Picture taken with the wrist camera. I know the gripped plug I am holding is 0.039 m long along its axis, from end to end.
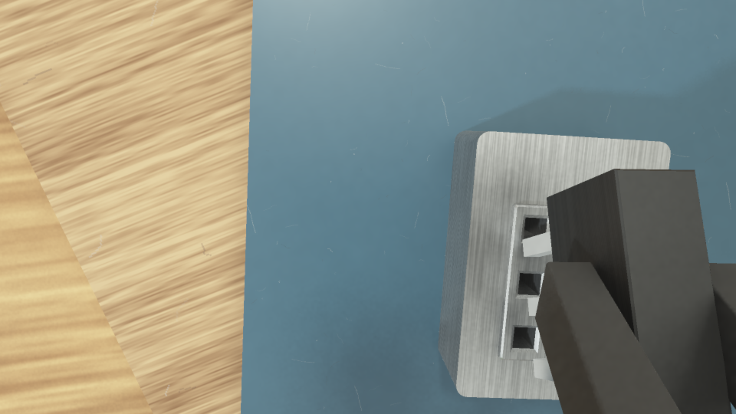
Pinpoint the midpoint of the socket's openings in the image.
(530, 285)
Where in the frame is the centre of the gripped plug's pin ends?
(536, 306)
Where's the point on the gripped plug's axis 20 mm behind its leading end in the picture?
(592, 304)
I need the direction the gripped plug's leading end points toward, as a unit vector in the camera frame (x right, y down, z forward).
[-0.18, 0.19, 0.96]
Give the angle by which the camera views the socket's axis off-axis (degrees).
25
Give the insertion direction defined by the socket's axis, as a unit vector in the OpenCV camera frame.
[-0.05, -0.14, 0.99]
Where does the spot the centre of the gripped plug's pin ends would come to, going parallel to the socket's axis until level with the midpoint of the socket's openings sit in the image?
(528, 299)
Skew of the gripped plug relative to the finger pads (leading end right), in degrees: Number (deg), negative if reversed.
-10
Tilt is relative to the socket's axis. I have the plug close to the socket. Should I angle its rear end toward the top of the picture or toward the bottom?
Bottom
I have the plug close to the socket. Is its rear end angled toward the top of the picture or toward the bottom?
Top
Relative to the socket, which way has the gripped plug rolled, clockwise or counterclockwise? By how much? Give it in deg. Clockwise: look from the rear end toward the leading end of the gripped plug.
3 degrees counterclockwise
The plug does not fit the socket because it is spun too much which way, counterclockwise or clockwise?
counterclockwise
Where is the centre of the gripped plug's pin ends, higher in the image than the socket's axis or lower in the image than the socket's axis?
lower
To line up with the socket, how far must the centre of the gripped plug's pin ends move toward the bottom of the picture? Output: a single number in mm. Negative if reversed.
-3.1
